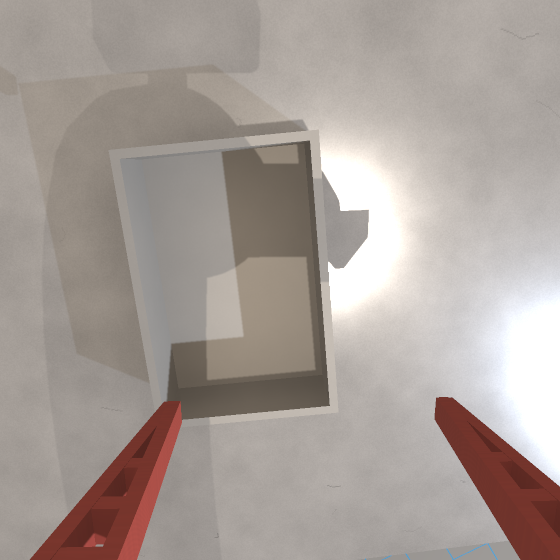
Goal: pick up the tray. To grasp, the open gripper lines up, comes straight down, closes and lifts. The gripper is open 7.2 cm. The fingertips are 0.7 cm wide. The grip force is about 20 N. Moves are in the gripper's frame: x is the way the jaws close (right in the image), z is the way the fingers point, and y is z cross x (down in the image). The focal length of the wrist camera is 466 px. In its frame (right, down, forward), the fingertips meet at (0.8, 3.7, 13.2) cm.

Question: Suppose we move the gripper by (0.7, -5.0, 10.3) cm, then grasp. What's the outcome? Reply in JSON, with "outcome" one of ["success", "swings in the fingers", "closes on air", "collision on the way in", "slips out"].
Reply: {"outcome": "success"}

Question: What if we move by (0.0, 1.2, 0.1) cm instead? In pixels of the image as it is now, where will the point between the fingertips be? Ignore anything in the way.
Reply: (306, 445)

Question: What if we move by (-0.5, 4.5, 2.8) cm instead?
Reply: (286, 480)

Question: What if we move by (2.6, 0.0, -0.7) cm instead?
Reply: (407, 422)

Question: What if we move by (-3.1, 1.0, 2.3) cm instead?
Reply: (210, 402)

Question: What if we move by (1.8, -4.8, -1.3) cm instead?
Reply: (392, 249)

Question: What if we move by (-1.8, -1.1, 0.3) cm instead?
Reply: (246, 368)

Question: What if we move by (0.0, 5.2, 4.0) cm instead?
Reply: (299, 477)

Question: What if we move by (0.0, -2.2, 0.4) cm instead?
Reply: (308, 332)
